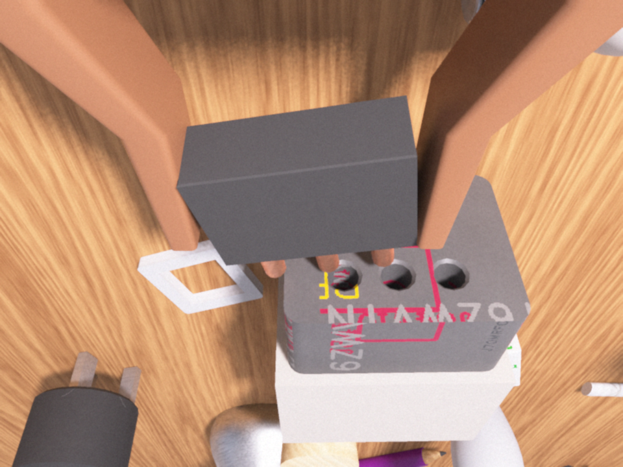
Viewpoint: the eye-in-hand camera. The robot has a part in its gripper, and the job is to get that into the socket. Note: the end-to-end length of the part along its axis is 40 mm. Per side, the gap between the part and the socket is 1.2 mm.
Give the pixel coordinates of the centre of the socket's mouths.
[396, 274]

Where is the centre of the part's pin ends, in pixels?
[328, 263]

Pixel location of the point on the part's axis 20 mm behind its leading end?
[313, 212]

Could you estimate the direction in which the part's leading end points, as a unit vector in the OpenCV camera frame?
[0.17, 0.53, 0.83]

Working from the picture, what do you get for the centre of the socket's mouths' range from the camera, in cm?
11.8 cm

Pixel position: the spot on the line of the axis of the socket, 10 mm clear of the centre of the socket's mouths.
[403, 247]

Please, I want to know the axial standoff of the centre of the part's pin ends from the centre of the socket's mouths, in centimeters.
0.27 cm

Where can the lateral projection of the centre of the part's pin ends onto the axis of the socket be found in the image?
[398, 267]

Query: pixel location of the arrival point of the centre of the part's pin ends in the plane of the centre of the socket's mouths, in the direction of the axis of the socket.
[328, 270]

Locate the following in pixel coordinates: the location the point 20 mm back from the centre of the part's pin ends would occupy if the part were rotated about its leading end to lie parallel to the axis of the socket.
[331, 201]

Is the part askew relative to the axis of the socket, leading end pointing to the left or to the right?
right

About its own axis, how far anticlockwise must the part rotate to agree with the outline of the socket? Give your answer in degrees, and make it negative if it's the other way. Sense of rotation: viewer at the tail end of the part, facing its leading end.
0

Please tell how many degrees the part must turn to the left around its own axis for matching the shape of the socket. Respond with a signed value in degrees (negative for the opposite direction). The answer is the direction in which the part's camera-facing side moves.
0

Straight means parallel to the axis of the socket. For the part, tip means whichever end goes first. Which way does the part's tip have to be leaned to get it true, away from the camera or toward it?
Toward

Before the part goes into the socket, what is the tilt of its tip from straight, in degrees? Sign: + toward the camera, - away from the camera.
-8°

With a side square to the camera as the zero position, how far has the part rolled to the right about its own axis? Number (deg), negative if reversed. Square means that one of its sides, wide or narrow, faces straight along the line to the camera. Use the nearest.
-12

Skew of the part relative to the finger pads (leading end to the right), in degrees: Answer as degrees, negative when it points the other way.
10

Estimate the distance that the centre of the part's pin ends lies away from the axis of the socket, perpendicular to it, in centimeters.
1.53 cm
